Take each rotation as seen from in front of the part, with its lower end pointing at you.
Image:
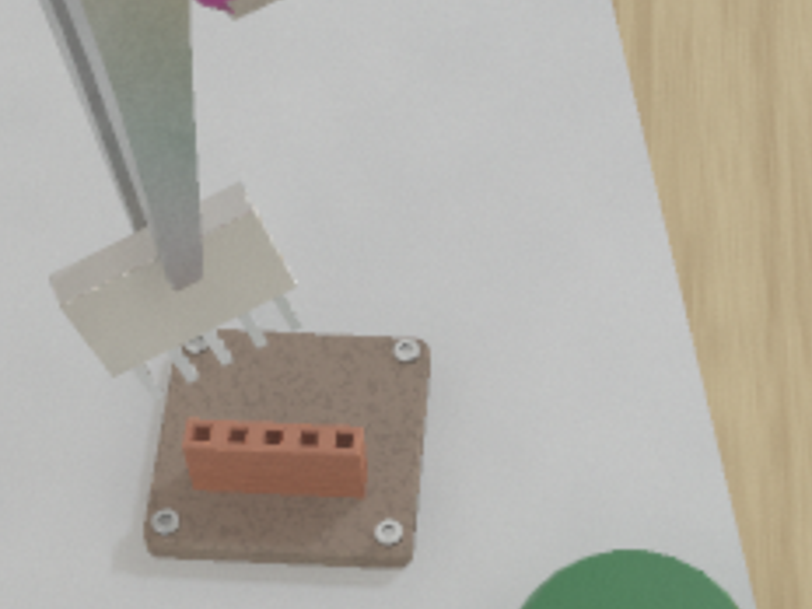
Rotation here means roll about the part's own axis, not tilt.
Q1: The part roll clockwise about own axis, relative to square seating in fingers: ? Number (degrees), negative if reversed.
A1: -11
